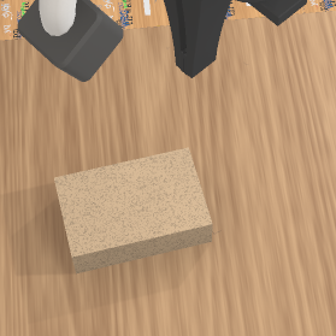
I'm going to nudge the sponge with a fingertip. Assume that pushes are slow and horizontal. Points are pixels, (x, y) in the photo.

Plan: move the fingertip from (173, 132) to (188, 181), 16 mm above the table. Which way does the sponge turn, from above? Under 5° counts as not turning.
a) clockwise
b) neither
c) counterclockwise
a
